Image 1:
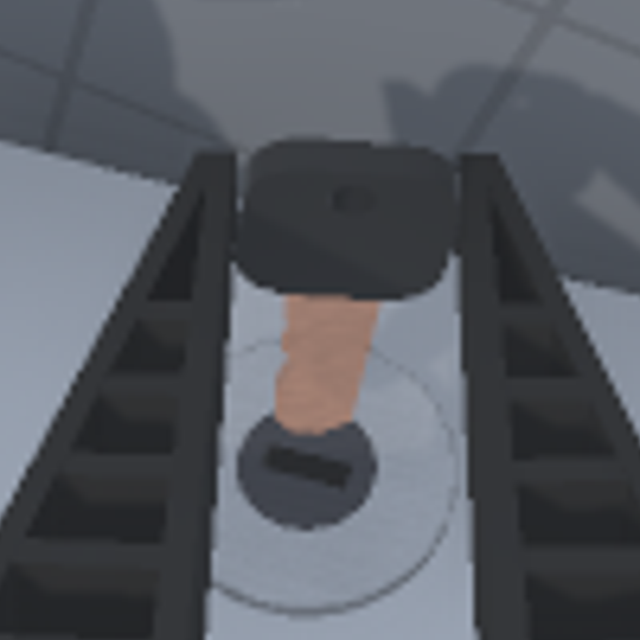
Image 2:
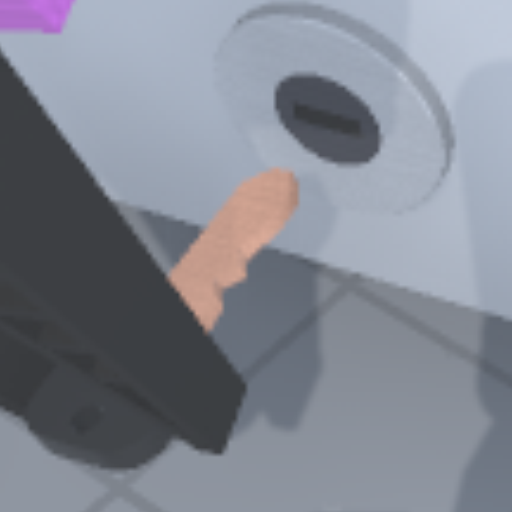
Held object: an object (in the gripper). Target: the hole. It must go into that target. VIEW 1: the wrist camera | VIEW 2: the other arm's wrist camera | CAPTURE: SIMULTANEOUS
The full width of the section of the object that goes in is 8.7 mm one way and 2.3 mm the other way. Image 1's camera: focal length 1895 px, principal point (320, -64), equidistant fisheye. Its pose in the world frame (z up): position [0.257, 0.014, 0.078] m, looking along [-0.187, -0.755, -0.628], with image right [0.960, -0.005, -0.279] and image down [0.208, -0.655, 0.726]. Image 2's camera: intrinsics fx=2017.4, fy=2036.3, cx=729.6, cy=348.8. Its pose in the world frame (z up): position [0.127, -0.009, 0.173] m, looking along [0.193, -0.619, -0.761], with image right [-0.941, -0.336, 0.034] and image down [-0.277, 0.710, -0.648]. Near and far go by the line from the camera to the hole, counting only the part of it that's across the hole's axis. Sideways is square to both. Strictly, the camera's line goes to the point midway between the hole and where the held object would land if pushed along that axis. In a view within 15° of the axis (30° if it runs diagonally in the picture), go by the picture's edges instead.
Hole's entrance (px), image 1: (306, 466)
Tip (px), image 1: (304, 422)
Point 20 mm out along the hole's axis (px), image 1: (304, 378)
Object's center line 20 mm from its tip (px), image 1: (327, 315)
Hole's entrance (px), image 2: (327, 120)
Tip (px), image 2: (287, 176)
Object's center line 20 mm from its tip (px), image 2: (194, 296)
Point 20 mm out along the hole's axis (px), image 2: (250, 229)
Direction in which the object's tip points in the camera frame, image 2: [0.42, -0.74, 0.53]
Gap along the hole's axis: 11 mm
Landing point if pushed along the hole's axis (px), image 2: (327, 119)
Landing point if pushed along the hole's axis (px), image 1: (306, 467)

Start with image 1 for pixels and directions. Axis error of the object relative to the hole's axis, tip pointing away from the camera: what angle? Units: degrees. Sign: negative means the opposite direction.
-3

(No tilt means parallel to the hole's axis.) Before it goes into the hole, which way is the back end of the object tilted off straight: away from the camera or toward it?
The back end is tilted 3° away from the camera.

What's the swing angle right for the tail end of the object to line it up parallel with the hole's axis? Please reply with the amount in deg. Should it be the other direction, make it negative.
-7

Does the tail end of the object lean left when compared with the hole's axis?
No

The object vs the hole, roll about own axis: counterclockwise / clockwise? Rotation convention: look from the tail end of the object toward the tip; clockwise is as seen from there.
Counterclockwise

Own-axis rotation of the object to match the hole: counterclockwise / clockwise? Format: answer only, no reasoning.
Clockwise

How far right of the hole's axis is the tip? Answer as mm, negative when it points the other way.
0

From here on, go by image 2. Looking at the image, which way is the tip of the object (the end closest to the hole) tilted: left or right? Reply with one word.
right

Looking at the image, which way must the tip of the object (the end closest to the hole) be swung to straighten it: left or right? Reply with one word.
left
